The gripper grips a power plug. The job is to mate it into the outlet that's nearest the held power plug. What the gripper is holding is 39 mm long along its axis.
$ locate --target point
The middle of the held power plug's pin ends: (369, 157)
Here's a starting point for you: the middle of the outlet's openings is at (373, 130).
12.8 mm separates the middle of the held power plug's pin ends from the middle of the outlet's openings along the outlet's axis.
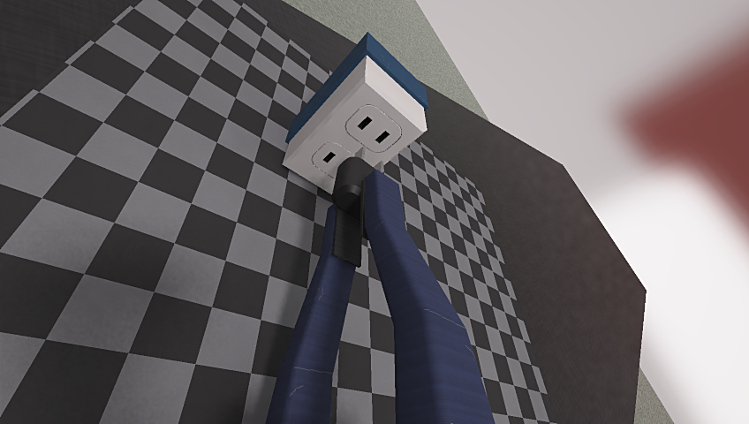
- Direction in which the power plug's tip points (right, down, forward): [0.06, -0.71, 0.70]
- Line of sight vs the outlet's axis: 34 deg
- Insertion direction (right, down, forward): [0.03, -0.73, 0.68]
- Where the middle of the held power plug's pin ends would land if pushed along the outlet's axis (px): (370, 142)
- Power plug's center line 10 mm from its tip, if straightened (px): (368, 169)
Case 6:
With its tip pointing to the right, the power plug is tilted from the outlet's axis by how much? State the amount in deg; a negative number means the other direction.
2
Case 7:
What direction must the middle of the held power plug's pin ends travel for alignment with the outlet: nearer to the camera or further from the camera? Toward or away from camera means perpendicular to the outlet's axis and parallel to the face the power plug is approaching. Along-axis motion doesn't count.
Nearer
